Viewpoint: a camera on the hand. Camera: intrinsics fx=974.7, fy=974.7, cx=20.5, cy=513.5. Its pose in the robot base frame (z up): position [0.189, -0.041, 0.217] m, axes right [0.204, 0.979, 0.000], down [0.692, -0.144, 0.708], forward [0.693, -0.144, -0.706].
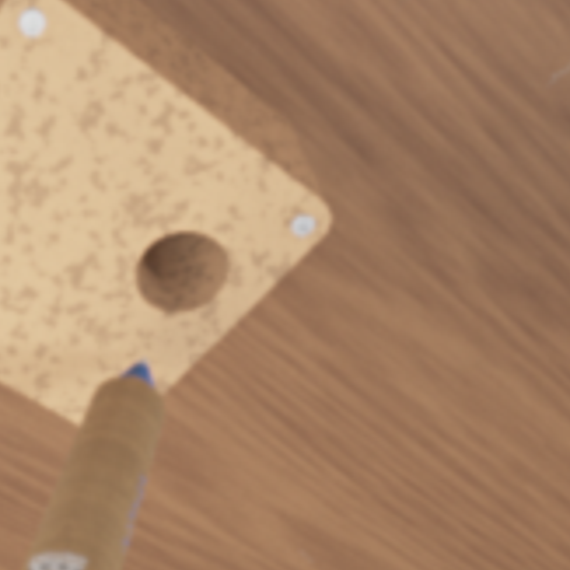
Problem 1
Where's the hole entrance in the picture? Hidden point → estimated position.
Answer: (181, 273)
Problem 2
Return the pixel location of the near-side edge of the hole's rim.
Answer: (174, 231)
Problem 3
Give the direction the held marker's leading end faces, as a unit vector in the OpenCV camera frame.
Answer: [0.26, -0.60, 0.76]
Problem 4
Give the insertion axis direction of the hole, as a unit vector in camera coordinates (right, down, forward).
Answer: [0.00, -0.71, 0.71]
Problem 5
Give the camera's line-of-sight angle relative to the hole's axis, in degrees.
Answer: 32°
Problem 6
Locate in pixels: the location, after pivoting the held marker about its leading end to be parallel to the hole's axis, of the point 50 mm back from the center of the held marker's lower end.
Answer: (168, 522)
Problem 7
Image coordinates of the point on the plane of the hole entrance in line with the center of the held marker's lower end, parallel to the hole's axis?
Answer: (142, 352)
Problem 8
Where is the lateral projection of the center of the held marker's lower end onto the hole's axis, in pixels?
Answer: (183, 280)
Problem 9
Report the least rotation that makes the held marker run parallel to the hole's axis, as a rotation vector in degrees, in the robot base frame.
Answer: [-13, 10, 0]
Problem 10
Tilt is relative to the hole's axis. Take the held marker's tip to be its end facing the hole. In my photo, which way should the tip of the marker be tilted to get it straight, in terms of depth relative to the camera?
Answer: Toward the camera
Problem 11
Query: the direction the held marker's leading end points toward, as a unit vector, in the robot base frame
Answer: [0.17, 0.23, -0.96]
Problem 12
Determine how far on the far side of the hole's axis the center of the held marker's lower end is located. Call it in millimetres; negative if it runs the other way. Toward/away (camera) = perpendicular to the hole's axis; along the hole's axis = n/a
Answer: 18
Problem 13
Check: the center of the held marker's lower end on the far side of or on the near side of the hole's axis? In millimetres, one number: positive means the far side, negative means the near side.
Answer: 18
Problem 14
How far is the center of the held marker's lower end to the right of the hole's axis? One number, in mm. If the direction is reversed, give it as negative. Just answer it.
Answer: -11
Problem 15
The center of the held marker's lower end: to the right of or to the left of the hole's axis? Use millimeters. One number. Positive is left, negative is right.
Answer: 11
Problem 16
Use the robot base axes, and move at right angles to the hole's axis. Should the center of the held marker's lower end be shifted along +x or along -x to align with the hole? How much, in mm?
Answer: -x, 18 mm
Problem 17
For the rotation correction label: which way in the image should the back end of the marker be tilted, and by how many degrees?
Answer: Right, 13°
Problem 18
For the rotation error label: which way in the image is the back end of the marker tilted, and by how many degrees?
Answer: Left, 13°
